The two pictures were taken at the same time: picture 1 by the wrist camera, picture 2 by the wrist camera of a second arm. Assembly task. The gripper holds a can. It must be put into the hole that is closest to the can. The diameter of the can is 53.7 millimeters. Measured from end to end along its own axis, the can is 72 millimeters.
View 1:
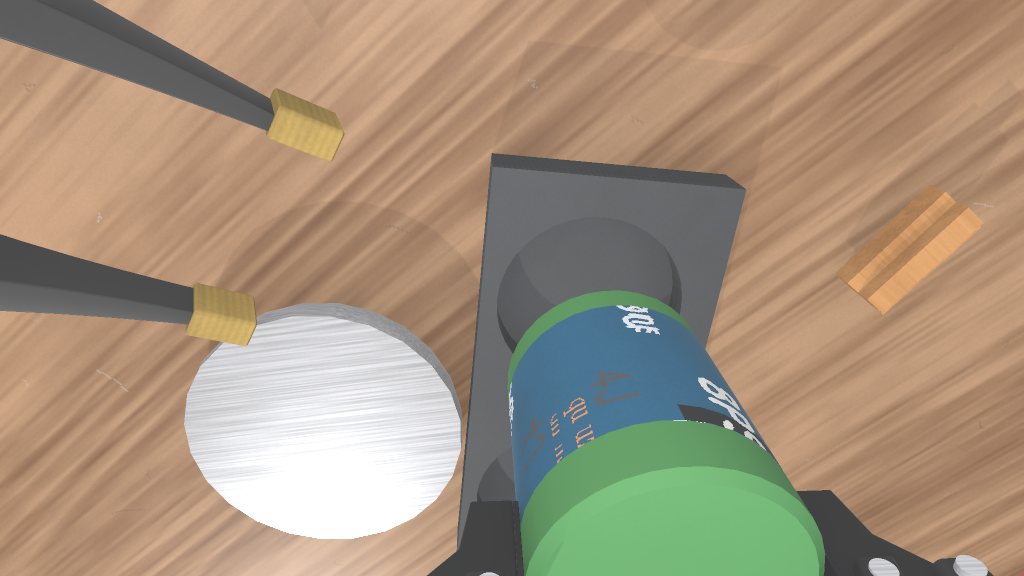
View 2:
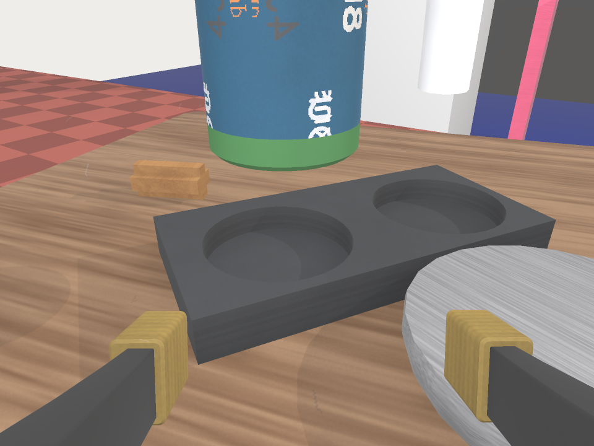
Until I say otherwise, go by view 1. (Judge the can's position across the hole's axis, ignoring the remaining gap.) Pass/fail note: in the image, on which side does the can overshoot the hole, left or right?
Left

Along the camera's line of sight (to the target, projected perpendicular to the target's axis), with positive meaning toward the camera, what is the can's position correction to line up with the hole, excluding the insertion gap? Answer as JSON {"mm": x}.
{"mm": 2}
